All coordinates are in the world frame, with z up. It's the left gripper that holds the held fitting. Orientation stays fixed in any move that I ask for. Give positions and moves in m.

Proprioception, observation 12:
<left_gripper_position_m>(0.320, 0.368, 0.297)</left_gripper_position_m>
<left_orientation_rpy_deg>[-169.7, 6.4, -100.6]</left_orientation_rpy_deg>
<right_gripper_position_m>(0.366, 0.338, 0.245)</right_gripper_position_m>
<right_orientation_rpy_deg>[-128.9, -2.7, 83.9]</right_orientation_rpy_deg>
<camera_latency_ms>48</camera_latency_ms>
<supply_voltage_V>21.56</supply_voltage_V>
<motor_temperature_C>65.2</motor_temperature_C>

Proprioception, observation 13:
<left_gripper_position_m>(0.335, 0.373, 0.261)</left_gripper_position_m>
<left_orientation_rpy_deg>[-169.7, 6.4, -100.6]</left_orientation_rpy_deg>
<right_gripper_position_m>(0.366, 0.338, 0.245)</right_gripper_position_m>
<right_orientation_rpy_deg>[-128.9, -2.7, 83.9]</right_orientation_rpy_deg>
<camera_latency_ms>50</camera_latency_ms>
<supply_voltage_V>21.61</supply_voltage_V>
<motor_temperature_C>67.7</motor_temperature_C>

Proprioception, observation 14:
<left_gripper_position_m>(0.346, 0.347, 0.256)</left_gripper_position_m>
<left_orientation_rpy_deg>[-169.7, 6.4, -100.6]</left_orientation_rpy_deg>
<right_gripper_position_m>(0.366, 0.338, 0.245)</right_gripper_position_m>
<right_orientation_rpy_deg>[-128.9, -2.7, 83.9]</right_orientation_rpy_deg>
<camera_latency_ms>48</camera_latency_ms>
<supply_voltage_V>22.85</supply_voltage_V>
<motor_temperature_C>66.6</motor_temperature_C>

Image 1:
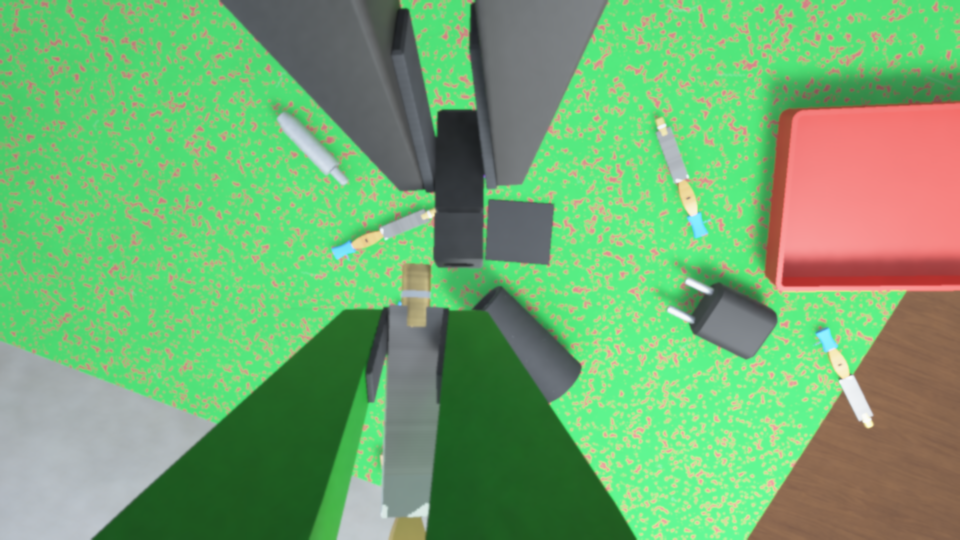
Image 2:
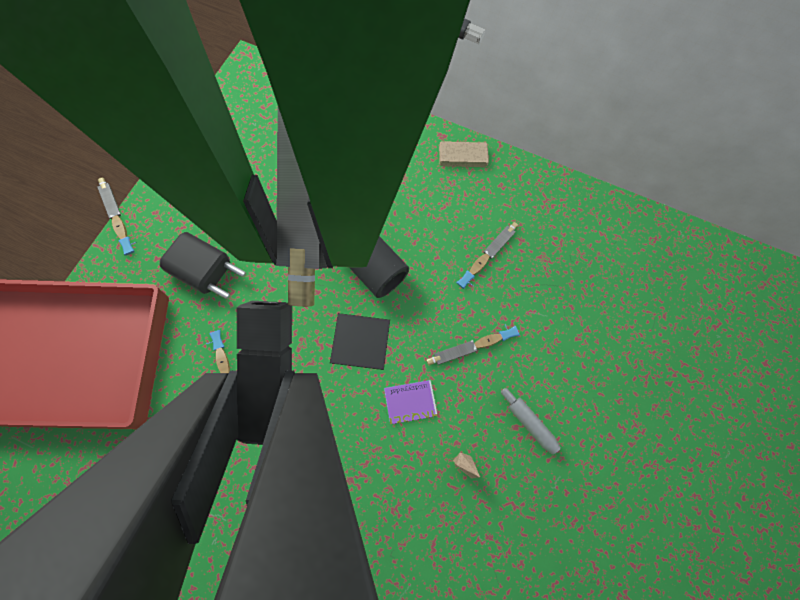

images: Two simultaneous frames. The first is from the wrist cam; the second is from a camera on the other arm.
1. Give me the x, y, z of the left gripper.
(0.346, 0.347, 0.256)
